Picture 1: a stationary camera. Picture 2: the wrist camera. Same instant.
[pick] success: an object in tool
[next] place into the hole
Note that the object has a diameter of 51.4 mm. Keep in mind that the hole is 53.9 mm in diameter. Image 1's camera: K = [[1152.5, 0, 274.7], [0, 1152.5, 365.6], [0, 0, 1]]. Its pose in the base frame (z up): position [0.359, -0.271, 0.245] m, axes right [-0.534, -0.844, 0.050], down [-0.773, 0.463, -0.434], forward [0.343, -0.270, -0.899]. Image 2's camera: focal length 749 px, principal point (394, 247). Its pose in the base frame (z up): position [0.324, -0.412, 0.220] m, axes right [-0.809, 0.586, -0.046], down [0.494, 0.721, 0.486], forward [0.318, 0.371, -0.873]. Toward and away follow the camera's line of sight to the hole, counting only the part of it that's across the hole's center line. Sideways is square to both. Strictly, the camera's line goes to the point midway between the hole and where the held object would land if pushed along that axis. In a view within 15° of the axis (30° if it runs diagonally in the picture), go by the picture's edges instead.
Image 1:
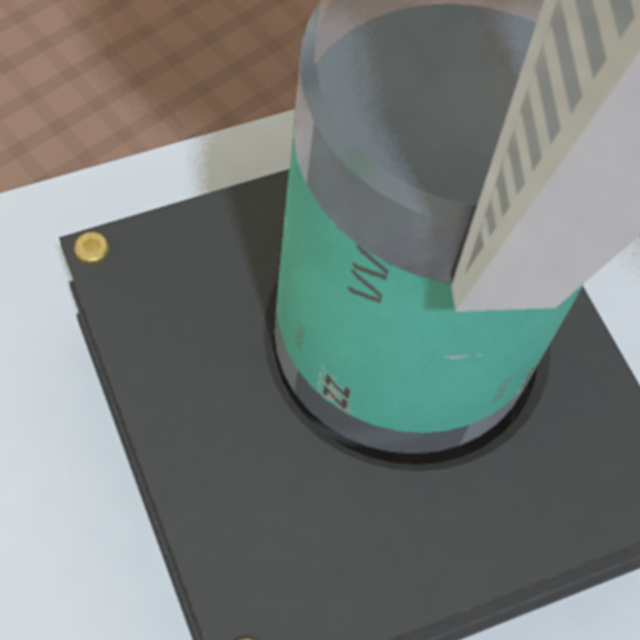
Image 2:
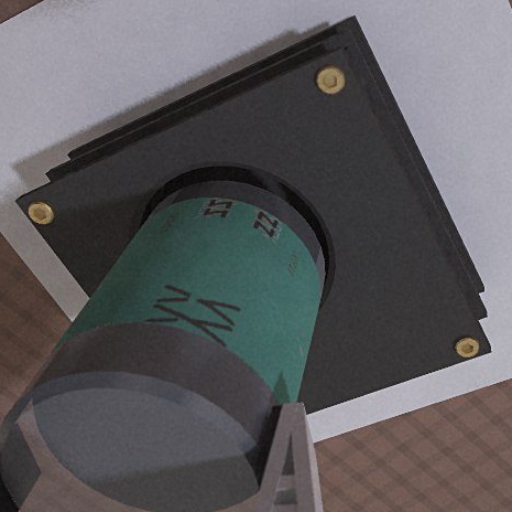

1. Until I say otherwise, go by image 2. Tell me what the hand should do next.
Shift the object 0.0009 m to the left. Then slide it straight in.
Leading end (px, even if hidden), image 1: (402, 336)
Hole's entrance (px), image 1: (407, 335)
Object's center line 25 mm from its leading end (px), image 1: (422, 273)
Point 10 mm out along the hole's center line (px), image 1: (415, 311)
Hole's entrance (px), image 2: (232, 257)
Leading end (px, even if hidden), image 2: (234, 261)
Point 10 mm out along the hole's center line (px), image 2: (223, 276)
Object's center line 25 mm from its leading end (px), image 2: (211, 312)
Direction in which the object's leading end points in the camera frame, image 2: [0.04, -0.49, 0.87]
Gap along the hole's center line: 0.0003 m
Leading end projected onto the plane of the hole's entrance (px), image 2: (234, 261)
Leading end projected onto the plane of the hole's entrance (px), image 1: (402, 337)
